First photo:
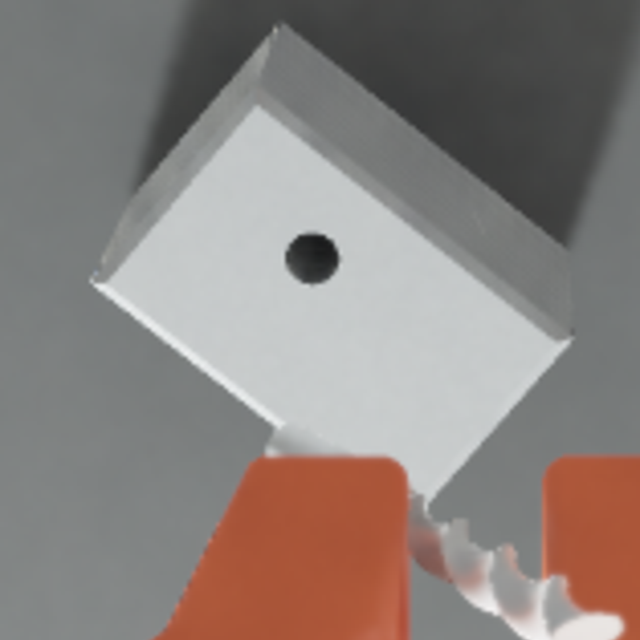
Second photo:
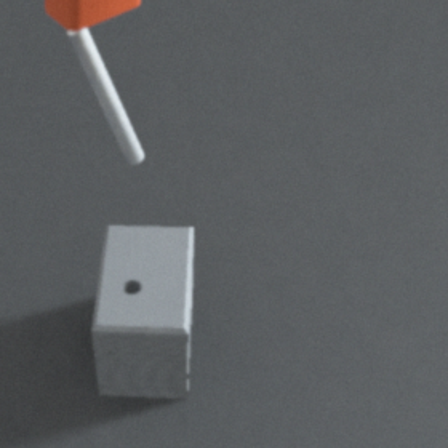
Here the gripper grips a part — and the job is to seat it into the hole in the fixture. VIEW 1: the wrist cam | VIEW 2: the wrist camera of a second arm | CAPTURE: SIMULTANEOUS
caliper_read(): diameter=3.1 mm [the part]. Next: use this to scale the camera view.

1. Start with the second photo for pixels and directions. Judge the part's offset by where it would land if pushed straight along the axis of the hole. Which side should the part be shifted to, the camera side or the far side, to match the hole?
The camera side, 2 mm.
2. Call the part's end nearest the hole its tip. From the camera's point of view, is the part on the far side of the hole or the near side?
The far side
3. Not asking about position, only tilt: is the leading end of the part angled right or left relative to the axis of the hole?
right
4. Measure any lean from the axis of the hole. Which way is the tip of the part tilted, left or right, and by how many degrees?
Right, 19.3 degrees
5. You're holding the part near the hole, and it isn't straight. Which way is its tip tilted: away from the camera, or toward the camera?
toward
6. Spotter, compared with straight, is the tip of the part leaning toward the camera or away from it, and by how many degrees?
Toward the camera, 7.5°
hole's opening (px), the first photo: [312, 258]
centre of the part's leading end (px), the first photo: [291, 448]
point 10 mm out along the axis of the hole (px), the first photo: [302, 302]
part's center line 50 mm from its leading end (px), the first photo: [544, 606]
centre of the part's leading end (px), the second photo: [136, 160]
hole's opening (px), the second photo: [132, 287]
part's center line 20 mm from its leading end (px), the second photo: [88, 56]
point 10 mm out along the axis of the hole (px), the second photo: [130, 251]
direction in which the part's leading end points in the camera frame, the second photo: [0.39, 0.63, 0.68]
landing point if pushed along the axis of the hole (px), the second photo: [141, 278]
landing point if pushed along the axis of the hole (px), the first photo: [324, 298]
